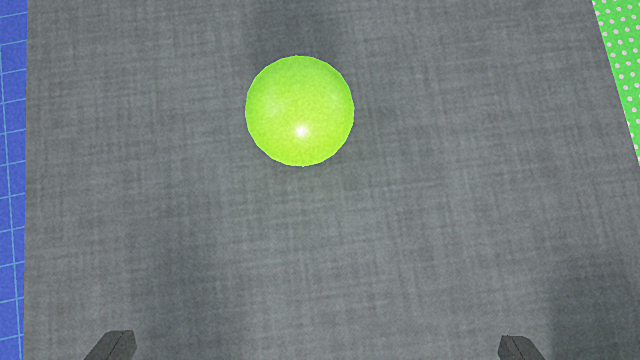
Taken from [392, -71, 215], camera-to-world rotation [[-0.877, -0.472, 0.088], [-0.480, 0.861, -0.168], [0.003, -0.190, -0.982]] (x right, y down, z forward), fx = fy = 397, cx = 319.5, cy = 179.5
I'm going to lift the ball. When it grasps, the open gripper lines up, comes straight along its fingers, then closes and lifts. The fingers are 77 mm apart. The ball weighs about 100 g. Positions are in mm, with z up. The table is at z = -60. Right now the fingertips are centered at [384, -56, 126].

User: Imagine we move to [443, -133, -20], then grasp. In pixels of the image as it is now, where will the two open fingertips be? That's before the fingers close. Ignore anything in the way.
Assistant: [233, 126] and [357, 128]

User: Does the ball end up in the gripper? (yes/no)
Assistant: yes

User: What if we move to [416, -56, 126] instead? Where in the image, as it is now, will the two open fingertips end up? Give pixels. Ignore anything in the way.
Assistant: [12, 263] and [363, 268]

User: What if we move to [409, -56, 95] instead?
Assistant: [113, 274] and [374, 277]

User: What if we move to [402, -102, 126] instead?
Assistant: [181, 117] and [507, 122]

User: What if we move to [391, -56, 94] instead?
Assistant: [165, 303] and [427, 307]

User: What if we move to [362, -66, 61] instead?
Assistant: [278, 305] and [484, 308]

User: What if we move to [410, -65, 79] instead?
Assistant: [148, 245] and [375, 248]

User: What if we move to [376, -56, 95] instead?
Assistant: [207, 330] and [476, 334]

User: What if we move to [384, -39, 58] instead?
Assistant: [193, 343] and [398, 346]
